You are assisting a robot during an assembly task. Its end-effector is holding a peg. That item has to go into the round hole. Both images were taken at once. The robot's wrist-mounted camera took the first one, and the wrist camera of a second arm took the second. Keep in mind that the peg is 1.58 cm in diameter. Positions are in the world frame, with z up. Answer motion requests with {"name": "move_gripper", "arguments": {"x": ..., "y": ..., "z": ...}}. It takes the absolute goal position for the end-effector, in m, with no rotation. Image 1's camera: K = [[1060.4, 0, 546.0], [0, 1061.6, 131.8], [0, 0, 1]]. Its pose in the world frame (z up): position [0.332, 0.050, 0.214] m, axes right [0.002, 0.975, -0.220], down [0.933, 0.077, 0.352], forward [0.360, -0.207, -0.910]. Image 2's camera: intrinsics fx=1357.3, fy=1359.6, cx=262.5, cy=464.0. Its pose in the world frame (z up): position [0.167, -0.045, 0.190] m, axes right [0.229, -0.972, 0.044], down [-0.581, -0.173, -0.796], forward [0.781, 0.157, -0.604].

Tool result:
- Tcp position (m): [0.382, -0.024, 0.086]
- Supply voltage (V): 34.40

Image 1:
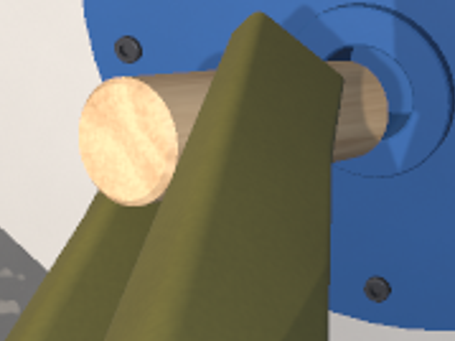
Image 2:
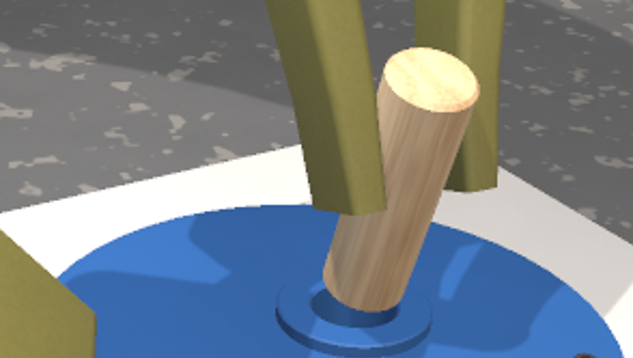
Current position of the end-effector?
[0.382, -0.024, 0.086]
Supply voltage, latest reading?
34.40 V
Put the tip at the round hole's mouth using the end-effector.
{"name": "move_gripper", "arguments": {"x": 0.381, "y": -0.023, "z": 0.082}}
